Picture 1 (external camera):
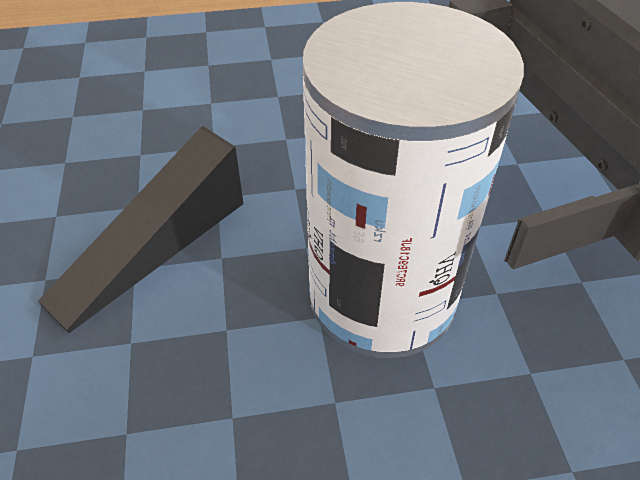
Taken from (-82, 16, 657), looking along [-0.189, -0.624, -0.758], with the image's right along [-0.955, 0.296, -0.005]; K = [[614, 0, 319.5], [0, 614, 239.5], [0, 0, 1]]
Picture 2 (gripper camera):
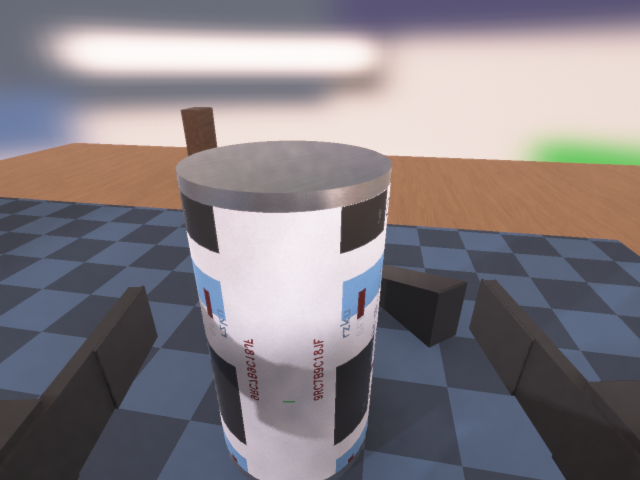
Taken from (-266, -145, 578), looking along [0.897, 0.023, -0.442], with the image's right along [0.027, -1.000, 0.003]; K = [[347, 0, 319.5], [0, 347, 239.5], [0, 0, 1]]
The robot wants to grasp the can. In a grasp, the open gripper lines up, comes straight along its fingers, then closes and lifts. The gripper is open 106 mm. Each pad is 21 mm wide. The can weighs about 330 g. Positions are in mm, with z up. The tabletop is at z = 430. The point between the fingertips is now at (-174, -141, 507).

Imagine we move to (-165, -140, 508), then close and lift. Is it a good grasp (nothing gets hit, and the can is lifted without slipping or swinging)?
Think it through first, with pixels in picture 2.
Open fingertips: (160, 293) and (461, 287)
Their height above the table: 78 mm
Way in: clear.
The fingers overlap it by 24 mm from their tips.
Width at the pads: 62 mm
Once gripped, the pads press on it about 20° from head-on.
Weight: about 330 g
Center of mass: (292, 313)
The pads can hold that.
Answer: Yes
